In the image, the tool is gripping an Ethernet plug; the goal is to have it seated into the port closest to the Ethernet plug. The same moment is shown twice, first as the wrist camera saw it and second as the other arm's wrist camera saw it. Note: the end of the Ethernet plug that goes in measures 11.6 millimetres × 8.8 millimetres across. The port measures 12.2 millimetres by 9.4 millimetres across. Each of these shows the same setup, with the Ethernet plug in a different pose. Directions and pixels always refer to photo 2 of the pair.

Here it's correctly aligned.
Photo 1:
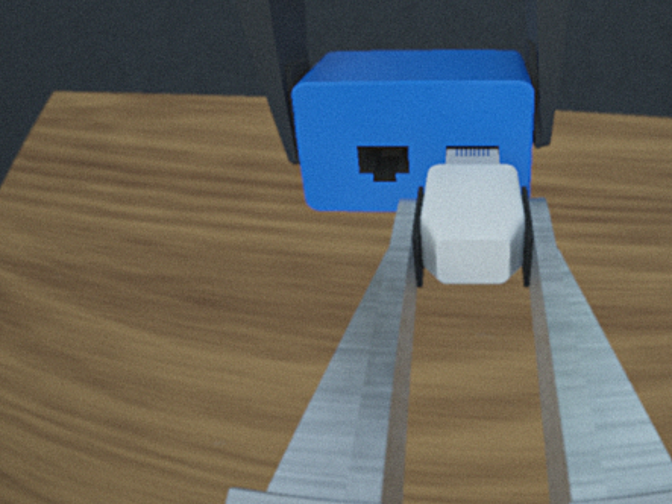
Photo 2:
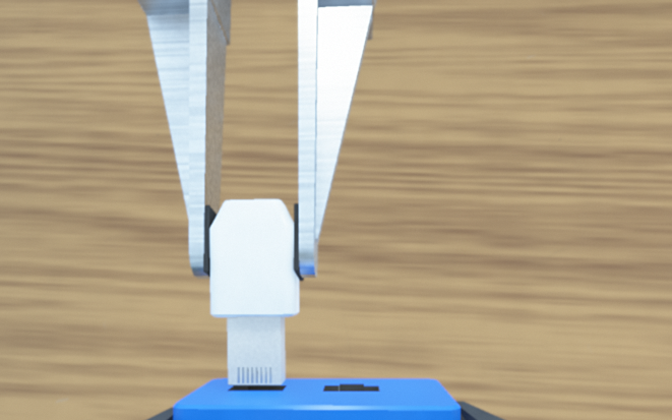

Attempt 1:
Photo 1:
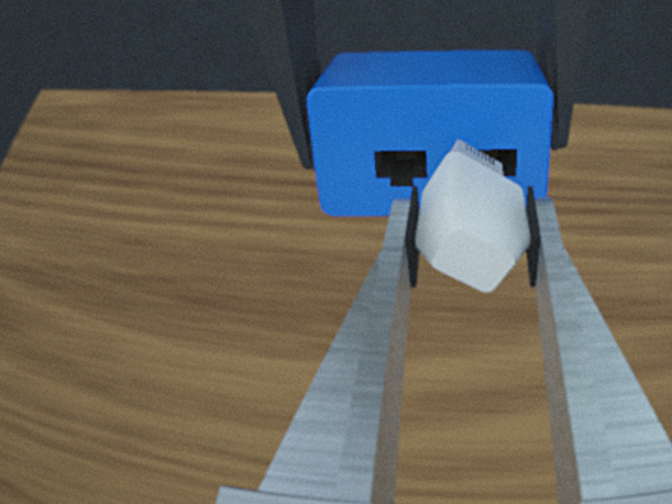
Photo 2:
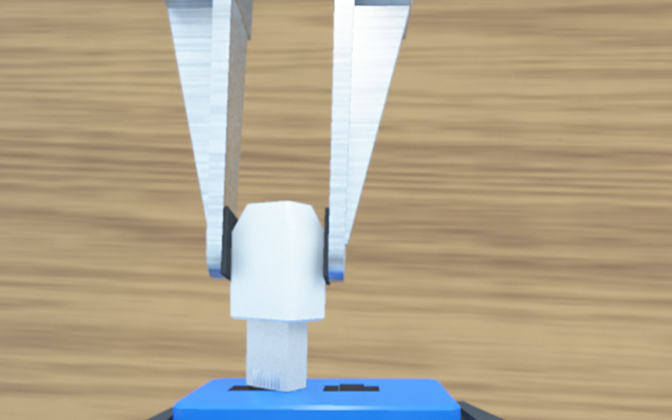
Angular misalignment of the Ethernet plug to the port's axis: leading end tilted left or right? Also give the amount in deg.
left, 2°
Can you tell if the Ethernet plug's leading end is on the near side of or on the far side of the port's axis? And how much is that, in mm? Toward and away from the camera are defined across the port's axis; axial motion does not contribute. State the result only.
near side, 1.2 mm
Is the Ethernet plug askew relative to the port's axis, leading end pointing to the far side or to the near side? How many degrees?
far side, 2°
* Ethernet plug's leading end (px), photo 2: (276,387)
